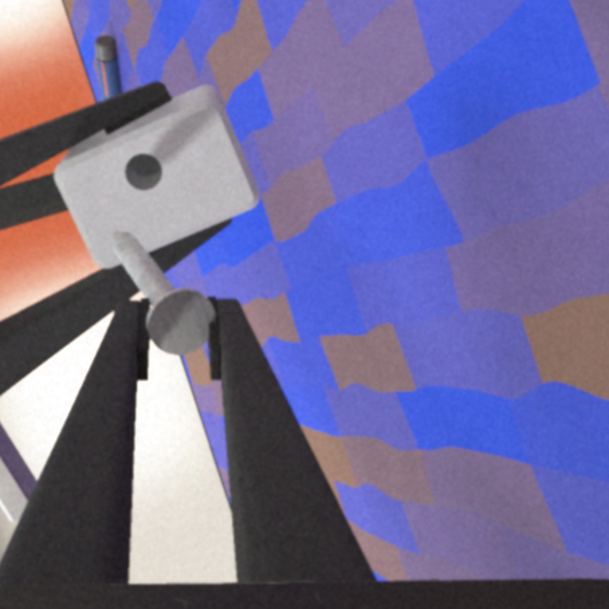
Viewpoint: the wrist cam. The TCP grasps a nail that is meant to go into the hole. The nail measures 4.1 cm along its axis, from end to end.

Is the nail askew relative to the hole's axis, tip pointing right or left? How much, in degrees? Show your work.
Tip at (116, 232)
30 mm back along its center line: (161, 294)
If it were straight, that would be at (102, 283)
The difference has a component of 58.3 px right
At about 6.74 px/mm, that's 58.3 / 6.74 = 8.6 mm
Its back end leans asin(8.6 / 30) = 17° that way, so its tip points left
So: left, 17°

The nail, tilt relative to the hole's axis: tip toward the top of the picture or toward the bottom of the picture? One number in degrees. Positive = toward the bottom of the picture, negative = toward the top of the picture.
-4

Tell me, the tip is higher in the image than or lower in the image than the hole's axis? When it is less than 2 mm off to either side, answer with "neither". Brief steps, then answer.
Tip at (116, 232), hole at (143, 172)
Gap along the axis ≈ 11.7 mm
Pushed straight in, it lands at (120, 217)
Its miss has a component of 45.2 px toward the bottom of the picture
Scale that way ≈ 5.16 px/mm
Offset = 45.2 / 5.16 = 8.8 mm
So: lower
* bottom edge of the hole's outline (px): (143, 190)
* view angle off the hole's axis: 11°
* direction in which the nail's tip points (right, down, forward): [-0.28, -0.34, 0.90]
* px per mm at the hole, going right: 5.3
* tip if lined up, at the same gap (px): (141, 184)
